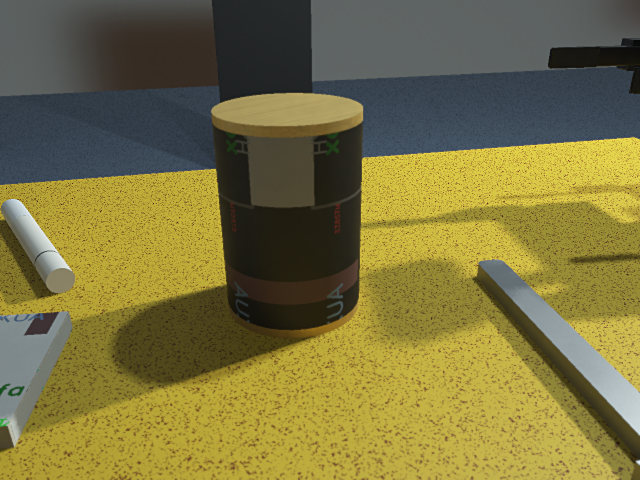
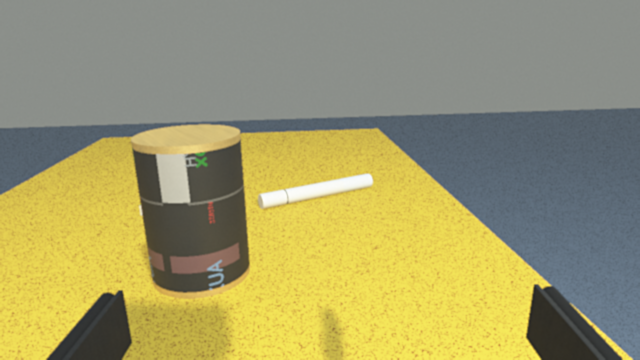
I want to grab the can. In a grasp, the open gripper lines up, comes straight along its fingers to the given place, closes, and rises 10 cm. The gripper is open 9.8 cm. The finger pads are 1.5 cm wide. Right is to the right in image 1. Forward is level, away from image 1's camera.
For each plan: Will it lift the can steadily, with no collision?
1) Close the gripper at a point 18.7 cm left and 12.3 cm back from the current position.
Yes
